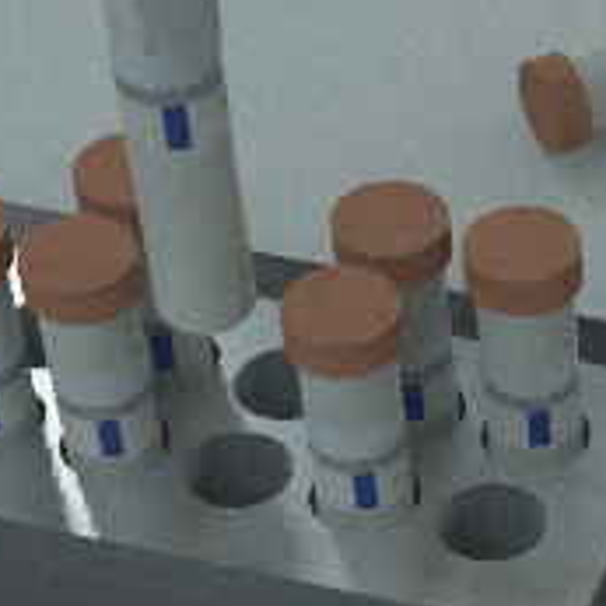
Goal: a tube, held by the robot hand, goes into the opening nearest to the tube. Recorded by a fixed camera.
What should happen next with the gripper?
It's lined up and straight, so slide it straight in.
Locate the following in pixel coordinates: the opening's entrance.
(238, 469)
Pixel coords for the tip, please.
(207, 305)
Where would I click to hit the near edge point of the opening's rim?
(245, 507)
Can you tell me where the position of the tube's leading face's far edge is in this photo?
(202, 276)
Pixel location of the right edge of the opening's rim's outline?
(294, 461)
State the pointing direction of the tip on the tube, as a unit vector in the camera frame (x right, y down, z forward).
[-0.02, 0.63, 0.78]
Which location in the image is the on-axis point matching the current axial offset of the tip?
(212, 307)
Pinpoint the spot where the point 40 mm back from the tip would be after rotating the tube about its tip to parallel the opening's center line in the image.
(172, 93)
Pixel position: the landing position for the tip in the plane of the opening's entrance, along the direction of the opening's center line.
(234, 467)
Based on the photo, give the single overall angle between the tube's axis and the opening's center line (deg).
0°
